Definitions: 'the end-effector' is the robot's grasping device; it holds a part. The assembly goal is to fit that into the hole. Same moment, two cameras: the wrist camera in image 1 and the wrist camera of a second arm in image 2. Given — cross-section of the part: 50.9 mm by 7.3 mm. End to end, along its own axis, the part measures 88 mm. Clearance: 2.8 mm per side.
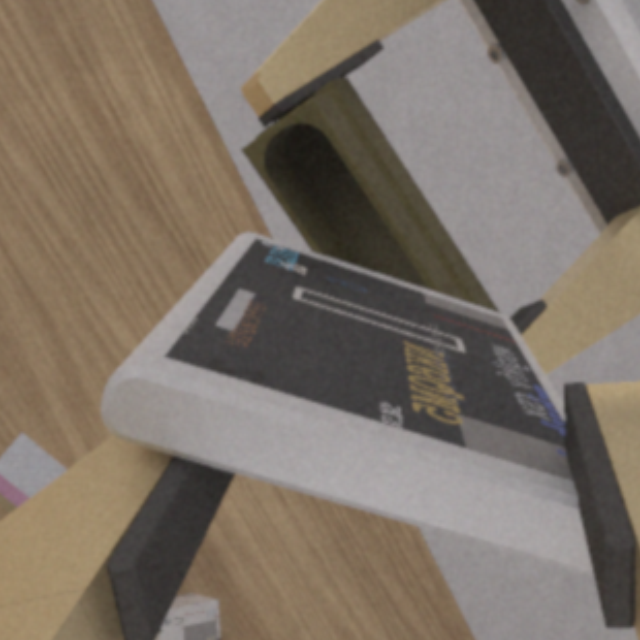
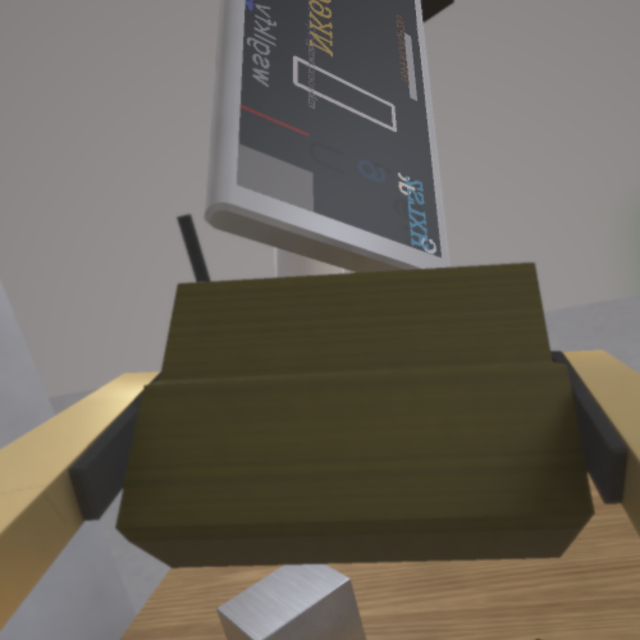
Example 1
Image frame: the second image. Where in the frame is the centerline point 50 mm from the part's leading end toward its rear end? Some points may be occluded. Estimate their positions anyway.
(334, 62)

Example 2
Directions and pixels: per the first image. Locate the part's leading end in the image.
(374, 293)

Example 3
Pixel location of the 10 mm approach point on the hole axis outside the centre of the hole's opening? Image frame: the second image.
(357, 256)

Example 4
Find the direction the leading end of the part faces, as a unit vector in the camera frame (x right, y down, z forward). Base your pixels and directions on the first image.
[-0.04, -0.33, 0.94]

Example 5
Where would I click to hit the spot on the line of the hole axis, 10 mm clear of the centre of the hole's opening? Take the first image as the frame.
(364, 277)

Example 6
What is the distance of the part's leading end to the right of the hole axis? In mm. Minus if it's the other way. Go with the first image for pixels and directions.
1.7

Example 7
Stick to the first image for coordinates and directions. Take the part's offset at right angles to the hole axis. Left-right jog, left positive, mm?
1.7 mm

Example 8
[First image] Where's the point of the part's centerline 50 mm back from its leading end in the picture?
(377, 369)

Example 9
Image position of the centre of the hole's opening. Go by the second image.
(357, 300)

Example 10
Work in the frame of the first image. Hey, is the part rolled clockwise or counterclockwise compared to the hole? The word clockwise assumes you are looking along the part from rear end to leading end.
Counterclockwise

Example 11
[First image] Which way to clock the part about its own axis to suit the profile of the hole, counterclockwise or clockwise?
Clockwise

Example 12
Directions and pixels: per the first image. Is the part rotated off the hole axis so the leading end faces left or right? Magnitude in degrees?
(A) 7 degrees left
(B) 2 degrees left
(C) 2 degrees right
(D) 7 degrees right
A

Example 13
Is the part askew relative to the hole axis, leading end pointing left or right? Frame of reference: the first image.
Left

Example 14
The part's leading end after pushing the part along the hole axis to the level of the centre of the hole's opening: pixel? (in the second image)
(339, 301)

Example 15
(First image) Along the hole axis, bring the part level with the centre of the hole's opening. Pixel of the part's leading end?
(380, 280)

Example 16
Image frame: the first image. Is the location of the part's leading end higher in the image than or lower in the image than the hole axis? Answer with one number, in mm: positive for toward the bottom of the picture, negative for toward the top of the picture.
2.8

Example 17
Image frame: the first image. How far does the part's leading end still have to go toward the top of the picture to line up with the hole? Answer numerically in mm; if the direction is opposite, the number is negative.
2.8

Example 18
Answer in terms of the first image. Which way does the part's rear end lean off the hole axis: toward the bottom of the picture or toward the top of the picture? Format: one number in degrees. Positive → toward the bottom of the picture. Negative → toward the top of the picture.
-3

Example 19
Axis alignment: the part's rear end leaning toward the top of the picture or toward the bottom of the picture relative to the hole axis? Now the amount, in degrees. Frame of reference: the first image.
Up, 3 degrees

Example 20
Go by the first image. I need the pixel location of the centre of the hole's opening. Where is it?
(371, 265)

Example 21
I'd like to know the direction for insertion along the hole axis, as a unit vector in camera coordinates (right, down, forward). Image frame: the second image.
[0.01, 0.87, -0.49]

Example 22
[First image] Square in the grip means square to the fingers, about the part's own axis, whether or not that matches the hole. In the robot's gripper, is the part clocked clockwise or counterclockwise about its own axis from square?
Clockwise

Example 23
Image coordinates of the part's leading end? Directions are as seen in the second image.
(340, 258)
